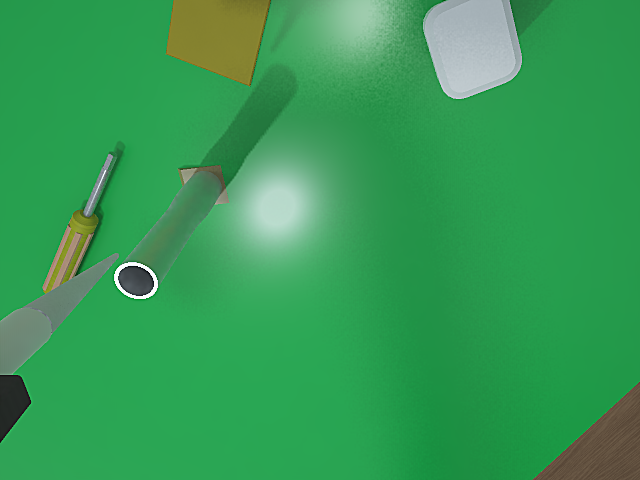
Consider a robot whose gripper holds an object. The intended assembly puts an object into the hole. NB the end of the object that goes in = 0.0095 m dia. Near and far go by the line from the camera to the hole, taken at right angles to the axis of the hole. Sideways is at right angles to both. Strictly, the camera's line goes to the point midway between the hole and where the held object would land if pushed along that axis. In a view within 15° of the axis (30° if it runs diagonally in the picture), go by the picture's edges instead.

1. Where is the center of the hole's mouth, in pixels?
[136, 281]
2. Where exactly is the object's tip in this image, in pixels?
[116, 255]
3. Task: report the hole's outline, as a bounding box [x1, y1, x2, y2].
[118, 265, 154, 296]
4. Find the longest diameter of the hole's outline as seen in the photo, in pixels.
37 px
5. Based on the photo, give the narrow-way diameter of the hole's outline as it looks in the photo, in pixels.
29 px
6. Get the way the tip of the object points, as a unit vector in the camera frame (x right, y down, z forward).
[-0.06, -0.29, 0.95]
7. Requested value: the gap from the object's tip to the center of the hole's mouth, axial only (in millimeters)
1.7 mm
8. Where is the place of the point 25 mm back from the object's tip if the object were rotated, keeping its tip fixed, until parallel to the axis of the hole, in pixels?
[81, 294]
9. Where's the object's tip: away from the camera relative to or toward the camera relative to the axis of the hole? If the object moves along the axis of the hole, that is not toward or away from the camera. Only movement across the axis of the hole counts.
toward
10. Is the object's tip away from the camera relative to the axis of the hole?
no
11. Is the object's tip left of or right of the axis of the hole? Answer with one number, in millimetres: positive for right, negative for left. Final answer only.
-10.7
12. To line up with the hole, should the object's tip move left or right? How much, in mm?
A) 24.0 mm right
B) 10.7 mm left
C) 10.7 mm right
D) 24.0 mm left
C
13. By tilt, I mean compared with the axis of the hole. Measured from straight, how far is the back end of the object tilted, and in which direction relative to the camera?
9°, toward the camera
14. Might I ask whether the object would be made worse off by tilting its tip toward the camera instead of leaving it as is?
No
